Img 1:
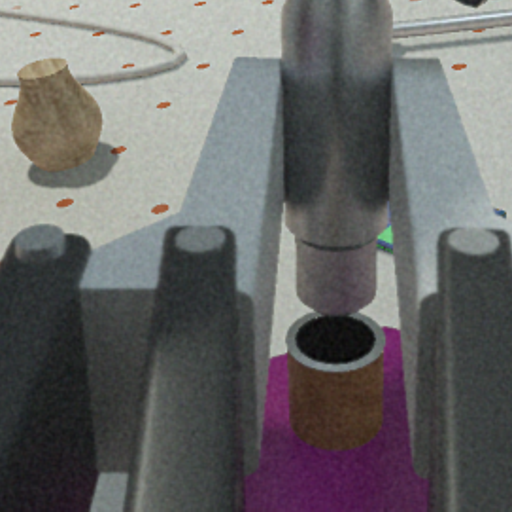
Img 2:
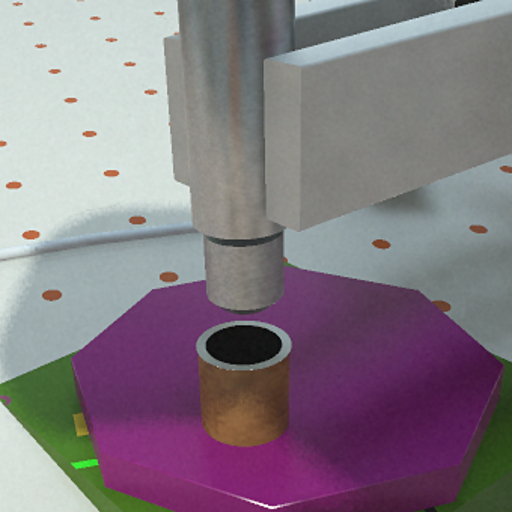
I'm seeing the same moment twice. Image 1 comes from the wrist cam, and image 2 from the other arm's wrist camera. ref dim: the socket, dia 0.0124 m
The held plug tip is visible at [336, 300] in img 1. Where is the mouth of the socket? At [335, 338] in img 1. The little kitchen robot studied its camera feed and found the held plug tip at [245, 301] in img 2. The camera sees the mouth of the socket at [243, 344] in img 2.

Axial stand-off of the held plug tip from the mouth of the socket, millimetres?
7.6 mm
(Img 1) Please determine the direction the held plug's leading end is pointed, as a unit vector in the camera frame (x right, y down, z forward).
[0.01, 0.93, 0.37]
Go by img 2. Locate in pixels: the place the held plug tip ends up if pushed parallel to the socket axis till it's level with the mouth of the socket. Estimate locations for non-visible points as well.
[246, 342]
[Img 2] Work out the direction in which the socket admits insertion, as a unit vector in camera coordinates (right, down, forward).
[0.07, 0.84, 0.54]
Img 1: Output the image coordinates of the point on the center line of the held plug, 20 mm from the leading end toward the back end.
[336, 182]
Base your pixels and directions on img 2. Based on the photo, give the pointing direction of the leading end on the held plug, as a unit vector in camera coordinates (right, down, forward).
[0.08, 0.84, 0.54]
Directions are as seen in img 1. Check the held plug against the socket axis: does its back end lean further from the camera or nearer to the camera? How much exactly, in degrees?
0.5° further
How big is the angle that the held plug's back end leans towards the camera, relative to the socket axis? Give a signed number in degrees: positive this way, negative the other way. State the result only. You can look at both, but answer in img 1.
-0.5
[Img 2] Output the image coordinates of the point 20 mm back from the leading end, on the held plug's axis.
[241, 179]
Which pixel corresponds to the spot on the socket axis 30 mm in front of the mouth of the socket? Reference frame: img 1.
[334, 165]
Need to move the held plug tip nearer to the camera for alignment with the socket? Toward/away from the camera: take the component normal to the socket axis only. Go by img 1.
no
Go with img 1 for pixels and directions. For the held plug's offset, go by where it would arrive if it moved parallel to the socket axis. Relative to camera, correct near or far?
Far
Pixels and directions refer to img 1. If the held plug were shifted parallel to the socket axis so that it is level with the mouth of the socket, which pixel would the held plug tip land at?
[336, 341]
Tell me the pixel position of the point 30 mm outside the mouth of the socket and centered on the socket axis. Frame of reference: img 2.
[239, 164]
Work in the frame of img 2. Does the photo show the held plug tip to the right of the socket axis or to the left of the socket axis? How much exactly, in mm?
0.5 mm right
